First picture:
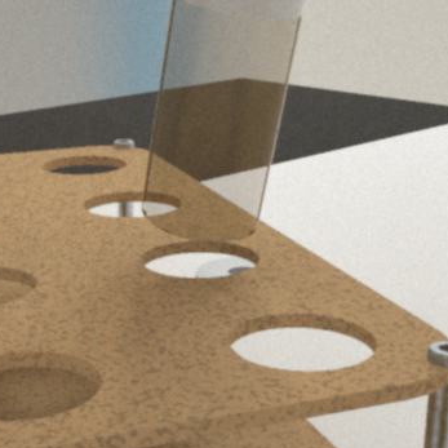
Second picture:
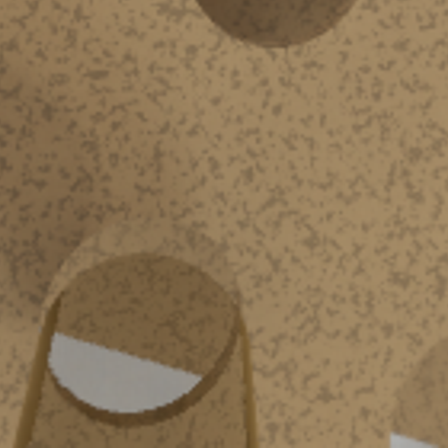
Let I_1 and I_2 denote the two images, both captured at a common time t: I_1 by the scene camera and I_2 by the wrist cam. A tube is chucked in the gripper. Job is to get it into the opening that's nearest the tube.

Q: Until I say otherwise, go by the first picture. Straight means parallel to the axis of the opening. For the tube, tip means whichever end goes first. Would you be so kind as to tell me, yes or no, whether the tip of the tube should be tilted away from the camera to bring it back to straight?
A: No
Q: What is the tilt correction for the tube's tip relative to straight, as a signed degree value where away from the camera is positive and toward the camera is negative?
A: -6°
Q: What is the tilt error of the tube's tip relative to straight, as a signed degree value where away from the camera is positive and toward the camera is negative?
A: +6°
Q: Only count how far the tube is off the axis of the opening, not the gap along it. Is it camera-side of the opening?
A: Yes.
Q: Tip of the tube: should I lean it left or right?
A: Right.
